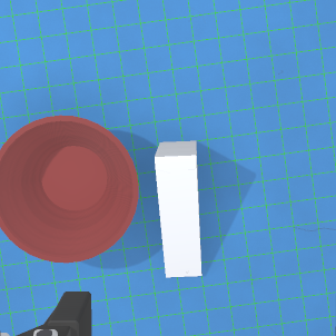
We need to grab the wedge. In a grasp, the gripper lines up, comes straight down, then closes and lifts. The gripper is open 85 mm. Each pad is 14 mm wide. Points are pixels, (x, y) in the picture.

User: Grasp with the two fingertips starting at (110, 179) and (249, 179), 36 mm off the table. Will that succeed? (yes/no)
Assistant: yes
